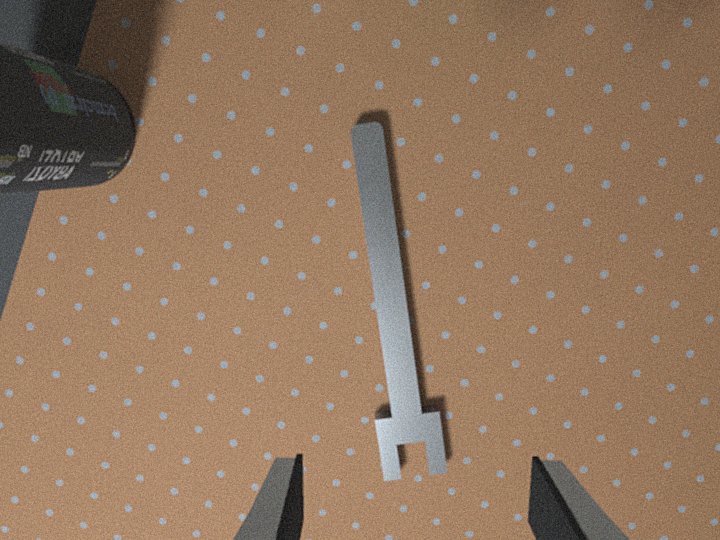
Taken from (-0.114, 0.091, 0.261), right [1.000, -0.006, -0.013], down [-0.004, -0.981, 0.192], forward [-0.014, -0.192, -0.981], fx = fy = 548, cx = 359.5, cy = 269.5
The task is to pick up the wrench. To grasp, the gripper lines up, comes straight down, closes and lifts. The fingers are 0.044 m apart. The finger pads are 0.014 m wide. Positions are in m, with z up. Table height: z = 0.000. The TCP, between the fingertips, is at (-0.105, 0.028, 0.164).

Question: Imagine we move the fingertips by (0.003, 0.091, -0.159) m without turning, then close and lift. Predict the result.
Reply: The fingers miss it, and close on air.
